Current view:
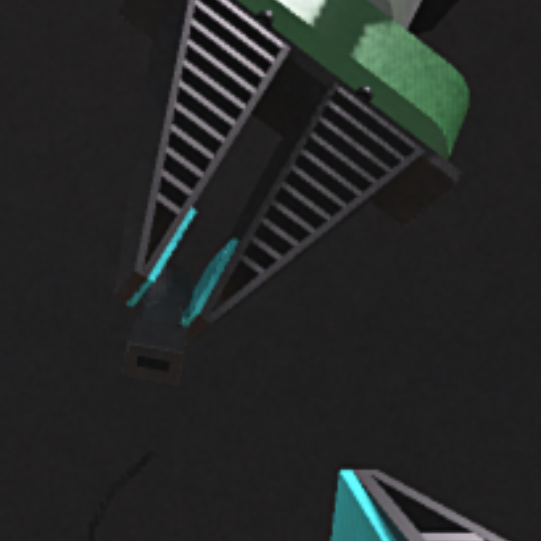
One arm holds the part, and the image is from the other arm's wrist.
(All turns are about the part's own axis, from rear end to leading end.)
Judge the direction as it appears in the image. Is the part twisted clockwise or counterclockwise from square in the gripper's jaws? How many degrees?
Counterclockwise, 26°
